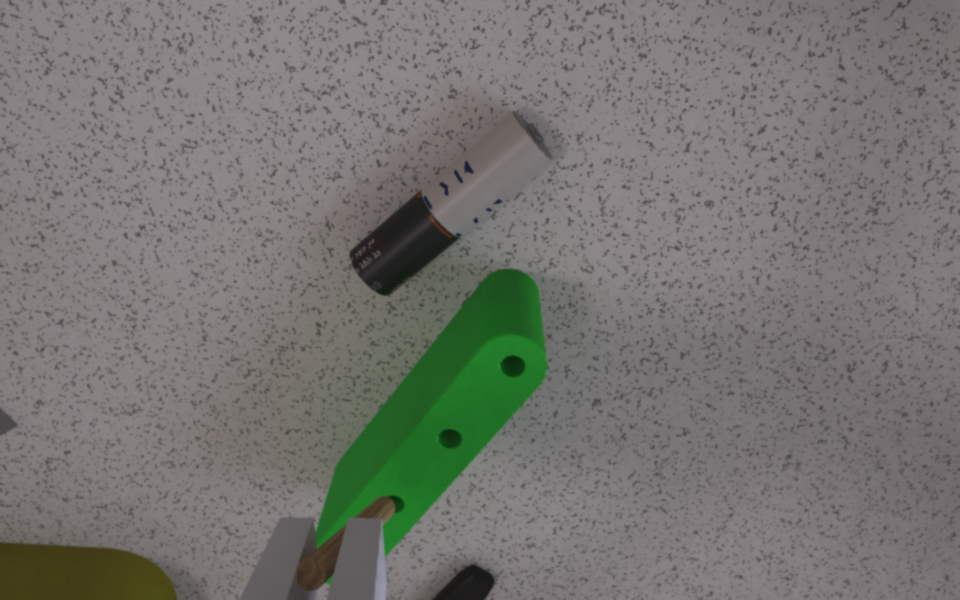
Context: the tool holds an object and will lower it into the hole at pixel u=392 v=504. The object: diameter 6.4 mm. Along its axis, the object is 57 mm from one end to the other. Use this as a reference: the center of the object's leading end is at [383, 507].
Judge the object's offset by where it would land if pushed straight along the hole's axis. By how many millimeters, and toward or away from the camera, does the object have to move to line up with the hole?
11 mm away from the camera.

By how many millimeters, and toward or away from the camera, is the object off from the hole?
11 mm toward the camera.

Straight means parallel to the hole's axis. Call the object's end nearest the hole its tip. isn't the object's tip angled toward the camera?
no

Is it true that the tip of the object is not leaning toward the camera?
Yes

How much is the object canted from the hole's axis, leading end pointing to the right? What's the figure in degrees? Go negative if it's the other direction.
+12

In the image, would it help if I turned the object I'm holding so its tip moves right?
No

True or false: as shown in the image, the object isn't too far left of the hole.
False

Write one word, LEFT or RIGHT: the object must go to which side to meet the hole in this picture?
RIGHT

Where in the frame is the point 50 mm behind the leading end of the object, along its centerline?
[321, 564]

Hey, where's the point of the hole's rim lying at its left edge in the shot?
[381, 502]

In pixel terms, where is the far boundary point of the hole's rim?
[391, 513]

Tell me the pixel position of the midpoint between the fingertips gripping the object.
[334, 550]

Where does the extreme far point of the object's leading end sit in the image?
[380, 518]

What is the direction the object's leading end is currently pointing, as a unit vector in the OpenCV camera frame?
[0.14, 0.04, 0.99]

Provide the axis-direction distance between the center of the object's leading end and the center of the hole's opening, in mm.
14 mm

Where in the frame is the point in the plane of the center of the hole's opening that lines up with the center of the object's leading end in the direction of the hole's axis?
[390, 475]

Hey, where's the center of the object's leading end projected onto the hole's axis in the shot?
[386, 537]
